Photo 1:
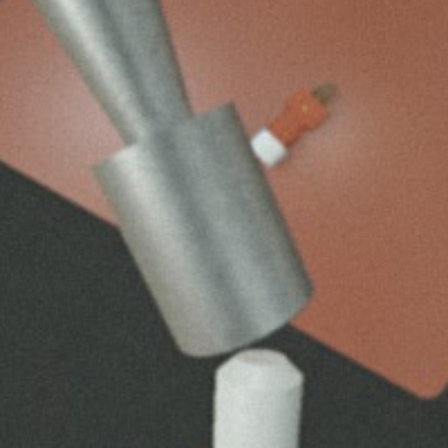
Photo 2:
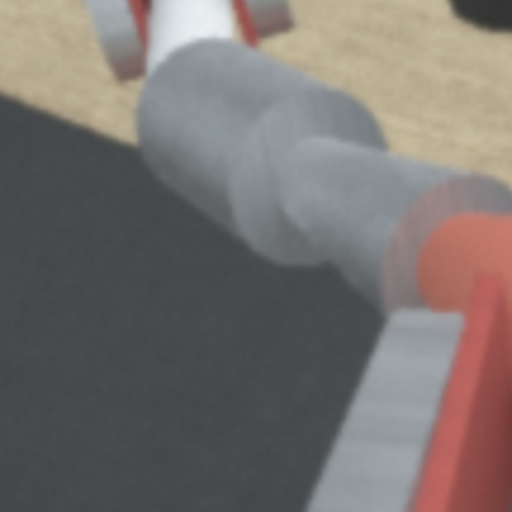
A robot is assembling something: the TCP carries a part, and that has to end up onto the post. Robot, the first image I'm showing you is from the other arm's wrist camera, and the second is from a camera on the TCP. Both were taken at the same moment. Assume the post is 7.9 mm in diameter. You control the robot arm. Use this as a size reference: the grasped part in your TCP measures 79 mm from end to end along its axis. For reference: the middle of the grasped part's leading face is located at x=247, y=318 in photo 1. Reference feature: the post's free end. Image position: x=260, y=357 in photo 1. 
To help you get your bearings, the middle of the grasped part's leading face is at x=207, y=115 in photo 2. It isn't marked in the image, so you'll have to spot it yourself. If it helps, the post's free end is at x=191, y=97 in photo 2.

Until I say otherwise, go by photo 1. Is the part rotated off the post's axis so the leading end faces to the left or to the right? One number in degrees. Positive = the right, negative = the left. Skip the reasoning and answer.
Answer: 26

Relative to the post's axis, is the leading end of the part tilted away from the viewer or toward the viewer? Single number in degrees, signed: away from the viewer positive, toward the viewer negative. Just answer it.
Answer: 6

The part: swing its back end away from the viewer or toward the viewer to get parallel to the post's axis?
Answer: away
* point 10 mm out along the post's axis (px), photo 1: x=267, y=250
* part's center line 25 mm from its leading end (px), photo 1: x=128, y=60
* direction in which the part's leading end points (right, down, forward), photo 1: [0.40, 0.87, 0.28]
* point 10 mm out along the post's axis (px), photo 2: x=192, y=159
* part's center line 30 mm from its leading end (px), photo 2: x=401, y=230
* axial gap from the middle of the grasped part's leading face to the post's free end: 0.0037 m
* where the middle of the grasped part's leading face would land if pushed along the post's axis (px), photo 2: x=206, y=93
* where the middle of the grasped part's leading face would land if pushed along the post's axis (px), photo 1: x=245, y=356

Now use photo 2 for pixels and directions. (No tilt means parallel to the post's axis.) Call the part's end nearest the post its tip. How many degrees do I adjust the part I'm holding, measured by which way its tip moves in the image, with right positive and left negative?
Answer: 24°

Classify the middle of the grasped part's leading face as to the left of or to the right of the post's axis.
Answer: right

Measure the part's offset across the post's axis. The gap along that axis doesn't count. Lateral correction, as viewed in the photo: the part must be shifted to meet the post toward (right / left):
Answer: Left
